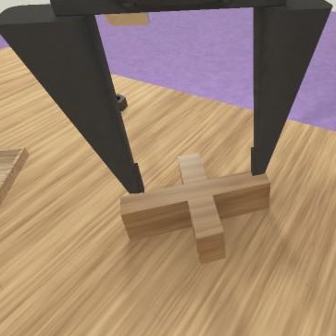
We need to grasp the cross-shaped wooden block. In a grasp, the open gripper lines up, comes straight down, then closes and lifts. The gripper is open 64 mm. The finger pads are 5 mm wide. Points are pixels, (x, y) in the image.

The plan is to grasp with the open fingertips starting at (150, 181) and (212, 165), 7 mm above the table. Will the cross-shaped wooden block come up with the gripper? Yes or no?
No
